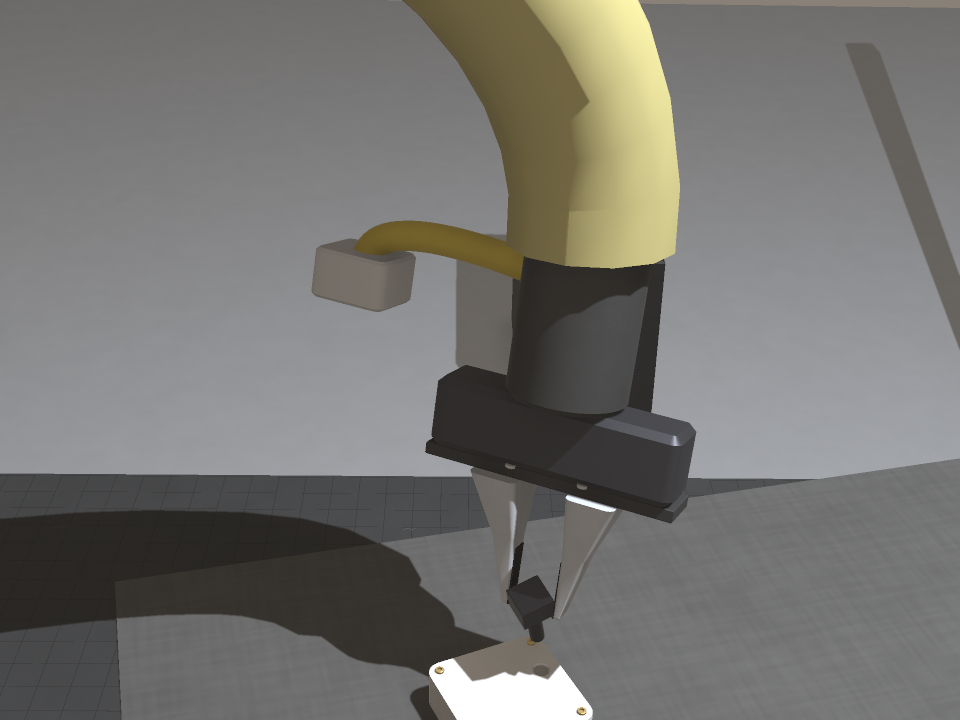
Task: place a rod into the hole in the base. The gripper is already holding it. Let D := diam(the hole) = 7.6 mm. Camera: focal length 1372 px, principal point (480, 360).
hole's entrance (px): (541, 669)
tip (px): (537, 635)
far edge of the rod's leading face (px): (537, 629)
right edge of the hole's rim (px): (549, 670)
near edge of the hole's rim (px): (541, 675)
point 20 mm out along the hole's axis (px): (543, 637)
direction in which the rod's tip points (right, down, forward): [0.13, 0.68, 0.73]
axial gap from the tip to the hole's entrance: 16.0 mm
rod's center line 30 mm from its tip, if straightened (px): (539, 585)
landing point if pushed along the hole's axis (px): (535, 661)
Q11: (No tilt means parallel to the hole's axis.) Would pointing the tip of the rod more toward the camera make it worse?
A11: No
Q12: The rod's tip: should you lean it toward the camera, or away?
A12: toward
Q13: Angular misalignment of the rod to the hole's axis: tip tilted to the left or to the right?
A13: right
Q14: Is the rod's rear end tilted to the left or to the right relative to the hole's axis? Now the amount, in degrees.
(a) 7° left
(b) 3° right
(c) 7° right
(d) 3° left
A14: a
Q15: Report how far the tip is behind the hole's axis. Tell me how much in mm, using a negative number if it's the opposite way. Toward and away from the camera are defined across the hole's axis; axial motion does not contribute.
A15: 5.3
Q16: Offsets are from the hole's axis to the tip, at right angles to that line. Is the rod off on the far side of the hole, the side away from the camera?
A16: Yes
